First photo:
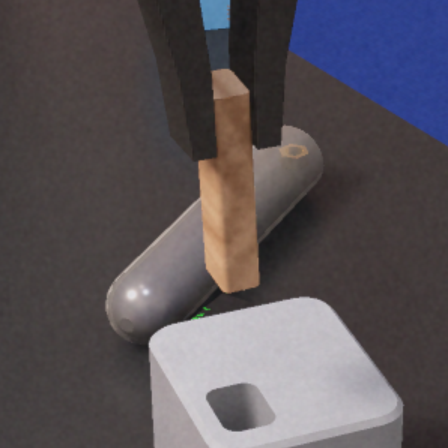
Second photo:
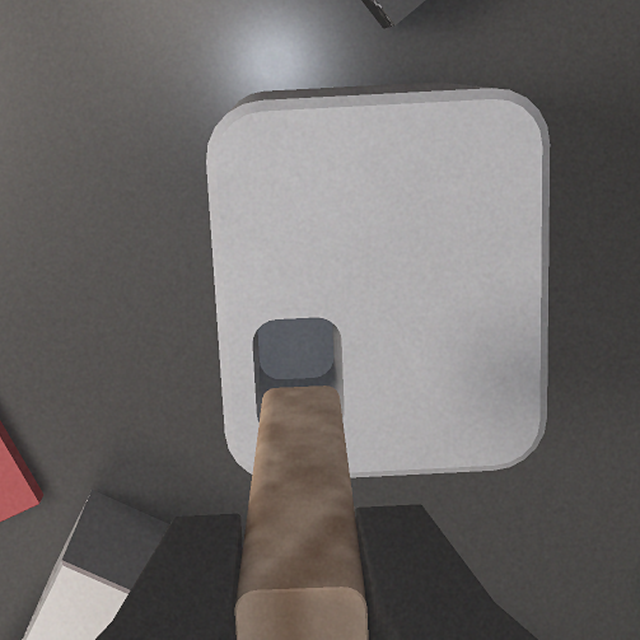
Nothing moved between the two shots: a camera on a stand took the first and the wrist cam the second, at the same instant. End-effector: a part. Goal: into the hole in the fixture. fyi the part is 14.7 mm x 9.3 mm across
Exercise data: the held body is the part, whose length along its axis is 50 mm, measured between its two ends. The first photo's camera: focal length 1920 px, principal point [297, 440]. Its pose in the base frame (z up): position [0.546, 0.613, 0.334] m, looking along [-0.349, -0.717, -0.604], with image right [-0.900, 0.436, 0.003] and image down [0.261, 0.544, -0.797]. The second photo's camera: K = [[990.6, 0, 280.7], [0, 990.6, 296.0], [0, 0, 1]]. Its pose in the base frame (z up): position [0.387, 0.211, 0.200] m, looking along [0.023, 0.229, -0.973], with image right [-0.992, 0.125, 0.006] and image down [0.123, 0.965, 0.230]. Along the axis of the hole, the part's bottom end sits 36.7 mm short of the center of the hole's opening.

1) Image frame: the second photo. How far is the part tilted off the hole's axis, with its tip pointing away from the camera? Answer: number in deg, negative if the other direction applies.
2

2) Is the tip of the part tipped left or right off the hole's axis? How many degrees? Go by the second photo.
Right, 1°

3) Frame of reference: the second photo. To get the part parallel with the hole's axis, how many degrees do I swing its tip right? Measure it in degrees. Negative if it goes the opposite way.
-1
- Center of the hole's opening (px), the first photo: [240, 406]
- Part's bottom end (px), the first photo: [232, 275]
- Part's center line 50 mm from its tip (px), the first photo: [220, 84]
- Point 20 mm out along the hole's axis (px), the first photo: [239, 340]
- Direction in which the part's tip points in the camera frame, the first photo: [0.03, 0.81, 0.58]
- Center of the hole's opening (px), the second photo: [298, 377]
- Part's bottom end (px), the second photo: [303, 445]
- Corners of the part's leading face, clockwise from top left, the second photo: [261, 388], [339, 384], [344, 500], [267, 503]
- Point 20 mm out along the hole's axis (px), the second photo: [302, 422]
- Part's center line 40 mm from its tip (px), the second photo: [304, 613]
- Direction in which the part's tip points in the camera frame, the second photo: [0.02, -0.19, 0.98]
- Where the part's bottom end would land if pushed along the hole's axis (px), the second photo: [296, 357]
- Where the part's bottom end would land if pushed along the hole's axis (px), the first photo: [235, 399]

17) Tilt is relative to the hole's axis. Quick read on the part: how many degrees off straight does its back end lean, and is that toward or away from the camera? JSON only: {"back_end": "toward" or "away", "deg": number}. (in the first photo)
{"back_end": "away", "deg": 2}

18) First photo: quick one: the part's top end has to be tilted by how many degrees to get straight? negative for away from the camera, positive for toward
+2°
